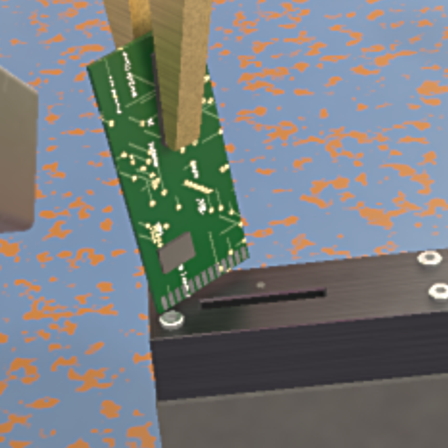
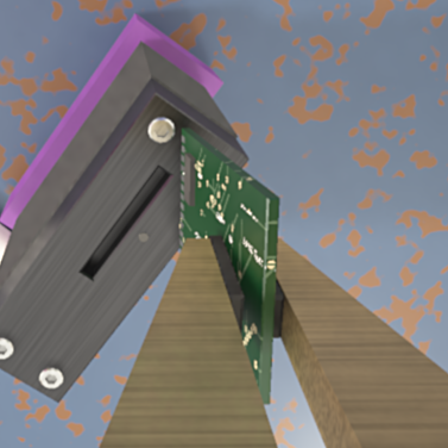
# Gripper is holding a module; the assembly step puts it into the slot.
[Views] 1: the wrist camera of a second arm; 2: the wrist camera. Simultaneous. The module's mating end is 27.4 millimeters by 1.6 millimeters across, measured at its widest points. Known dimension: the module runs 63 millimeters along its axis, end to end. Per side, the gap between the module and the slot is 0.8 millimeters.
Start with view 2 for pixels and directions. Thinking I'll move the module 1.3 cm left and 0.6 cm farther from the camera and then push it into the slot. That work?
No. Swing the module's tail end 5° left and 5° farther from the camera, pivoting on its tip. Roll it 35° clockwise, as seen from its tail end. Then make that move, and push it straight in.
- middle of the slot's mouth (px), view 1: (262, 298)
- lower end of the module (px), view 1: (203, 284)
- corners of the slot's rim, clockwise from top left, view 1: (200, 300), (324, 288), (325, 295), (201, 308)
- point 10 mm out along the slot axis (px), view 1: (260, 262)
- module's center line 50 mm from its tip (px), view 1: (155, 95)
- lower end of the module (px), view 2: (184, 192)
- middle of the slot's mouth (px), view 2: (125, 224)
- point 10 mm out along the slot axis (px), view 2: (125, 242)
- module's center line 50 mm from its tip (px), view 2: (242, 270)
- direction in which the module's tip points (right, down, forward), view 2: [-0.09, -0.22, 0.97]
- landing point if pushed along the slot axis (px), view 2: (183, 190)
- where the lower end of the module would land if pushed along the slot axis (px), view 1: (204, 289)
